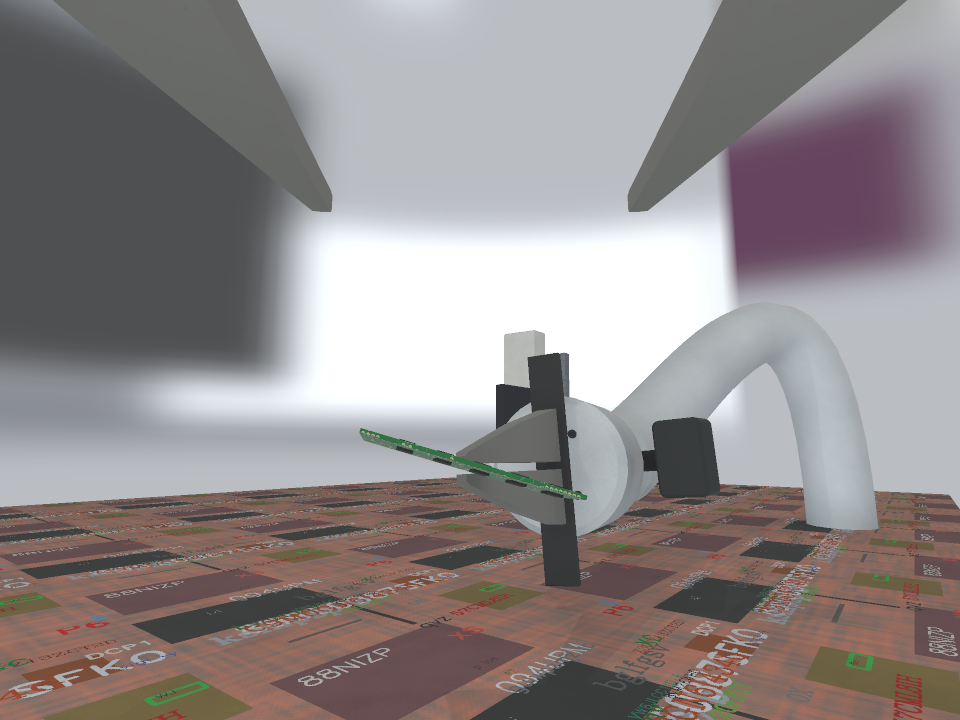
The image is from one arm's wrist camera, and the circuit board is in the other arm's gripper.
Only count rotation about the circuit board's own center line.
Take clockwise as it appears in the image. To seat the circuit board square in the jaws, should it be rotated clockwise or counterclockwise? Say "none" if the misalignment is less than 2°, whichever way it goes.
counterclockwise
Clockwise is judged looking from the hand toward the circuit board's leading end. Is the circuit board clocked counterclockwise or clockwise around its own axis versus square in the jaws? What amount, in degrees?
counterclockwise, 19°
